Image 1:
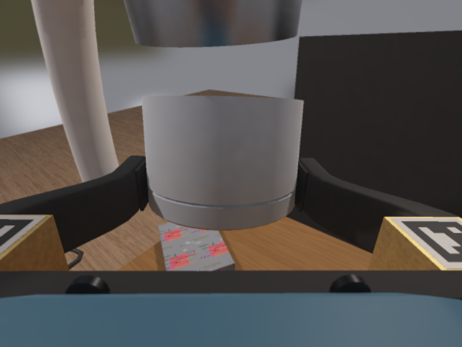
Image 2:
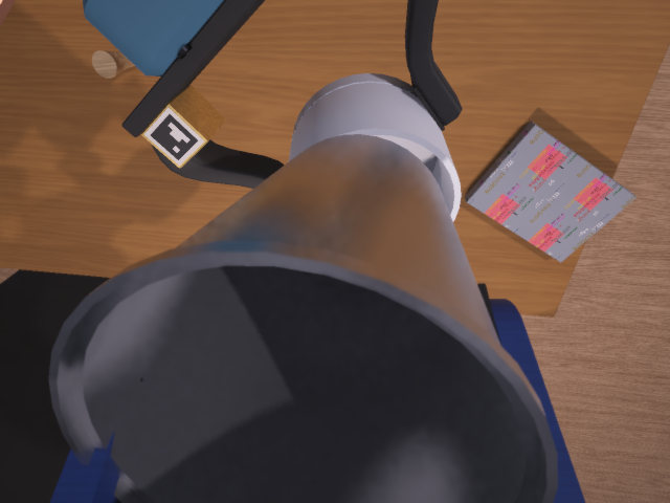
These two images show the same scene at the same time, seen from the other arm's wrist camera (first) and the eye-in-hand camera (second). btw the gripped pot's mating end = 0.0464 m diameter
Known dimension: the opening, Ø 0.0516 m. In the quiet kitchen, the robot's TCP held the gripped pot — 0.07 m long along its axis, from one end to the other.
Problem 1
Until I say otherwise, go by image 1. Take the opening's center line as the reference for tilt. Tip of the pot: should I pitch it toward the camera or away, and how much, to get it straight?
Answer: Toward, 19°
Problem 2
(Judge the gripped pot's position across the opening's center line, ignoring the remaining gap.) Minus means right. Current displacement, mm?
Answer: 2.3 mm
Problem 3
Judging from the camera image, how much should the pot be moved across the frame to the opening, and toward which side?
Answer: 2.3 mm toward the right
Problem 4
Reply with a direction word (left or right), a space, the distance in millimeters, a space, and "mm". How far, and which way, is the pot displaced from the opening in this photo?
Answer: left 2.3 mm
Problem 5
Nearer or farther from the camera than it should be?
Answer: nearer
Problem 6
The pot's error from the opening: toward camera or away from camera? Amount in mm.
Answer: Toward camera, 11.2 mm.
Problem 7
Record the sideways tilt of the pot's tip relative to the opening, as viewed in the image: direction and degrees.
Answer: Right, 4°
